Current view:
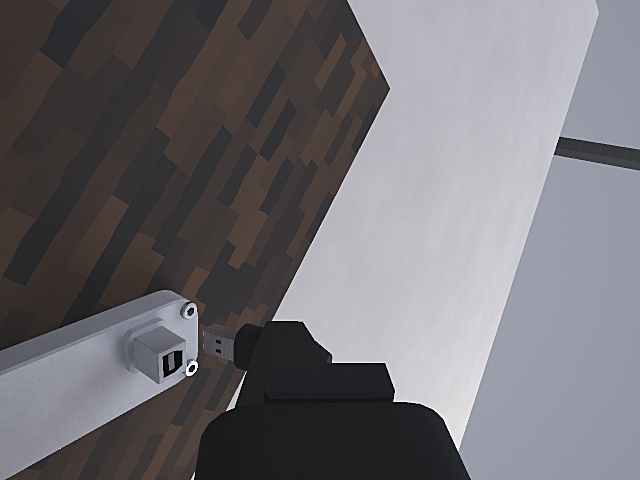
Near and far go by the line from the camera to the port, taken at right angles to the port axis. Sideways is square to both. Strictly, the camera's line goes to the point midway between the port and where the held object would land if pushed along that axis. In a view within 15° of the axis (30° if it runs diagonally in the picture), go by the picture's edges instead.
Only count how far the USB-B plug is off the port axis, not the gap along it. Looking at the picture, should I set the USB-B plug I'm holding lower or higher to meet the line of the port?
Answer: lower
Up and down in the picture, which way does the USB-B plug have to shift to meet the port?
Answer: Down
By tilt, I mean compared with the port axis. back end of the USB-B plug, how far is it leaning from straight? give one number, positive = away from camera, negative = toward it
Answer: +11°
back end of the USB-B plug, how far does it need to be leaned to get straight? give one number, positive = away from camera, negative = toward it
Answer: -11°
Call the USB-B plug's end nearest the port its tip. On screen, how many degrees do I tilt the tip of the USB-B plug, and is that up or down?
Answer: 13°, up
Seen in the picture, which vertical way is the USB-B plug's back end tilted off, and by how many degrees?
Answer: Up, 13°
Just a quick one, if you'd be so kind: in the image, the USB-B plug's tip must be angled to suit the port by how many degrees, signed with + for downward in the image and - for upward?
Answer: -13°
